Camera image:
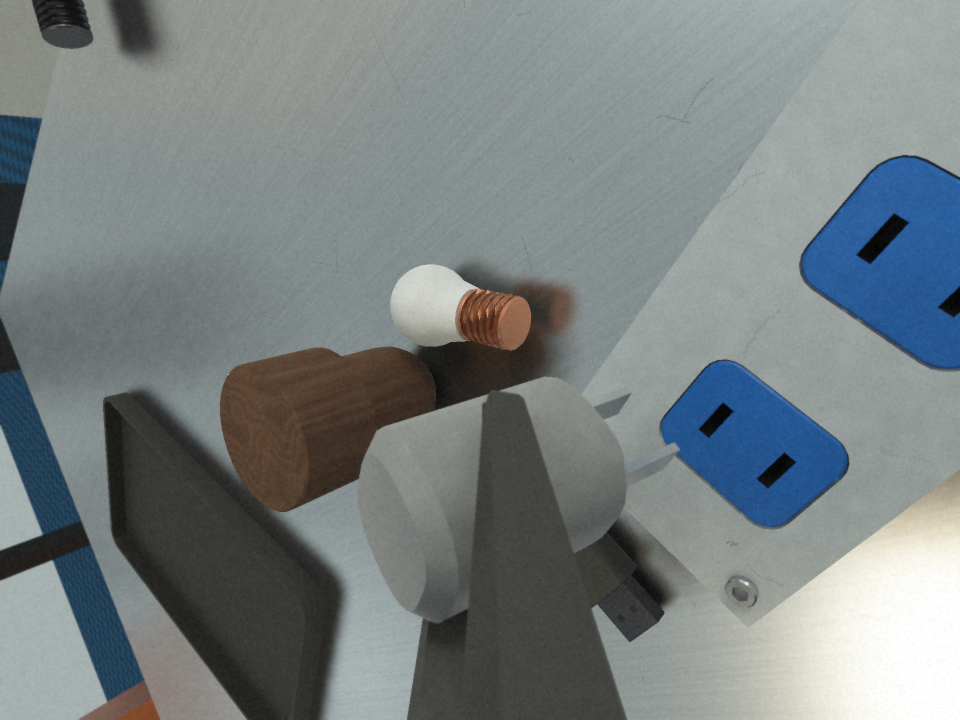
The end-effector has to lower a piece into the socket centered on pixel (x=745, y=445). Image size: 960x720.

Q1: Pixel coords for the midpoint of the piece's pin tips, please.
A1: [646, 427]
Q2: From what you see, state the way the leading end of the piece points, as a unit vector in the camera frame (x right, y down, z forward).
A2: [0.84, -0.23, 0.50]
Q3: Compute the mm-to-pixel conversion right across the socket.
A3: 6.1
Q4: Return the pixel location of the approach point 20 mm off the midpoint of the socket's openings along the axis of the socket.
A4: [707, 487]
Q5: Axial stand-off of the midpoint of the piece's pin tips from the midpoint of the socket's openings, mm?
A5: 10.8 mm
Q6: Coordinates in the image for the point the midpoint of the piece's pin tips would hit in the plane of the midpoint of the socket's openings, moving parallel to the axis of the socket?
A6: [669, 410]
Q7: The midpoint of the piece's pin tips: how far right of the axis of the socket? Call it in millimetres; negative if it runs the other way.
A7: -14.0
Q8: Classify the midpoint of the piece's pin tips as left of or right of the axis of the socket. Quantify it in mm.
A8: 14.0 mm left
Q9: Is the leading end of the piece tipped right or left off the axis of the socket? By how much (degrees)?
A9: 18.3° right
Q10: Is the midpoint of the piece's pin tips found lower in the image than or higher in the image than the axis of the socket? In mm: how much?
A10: 3.3 mm higher
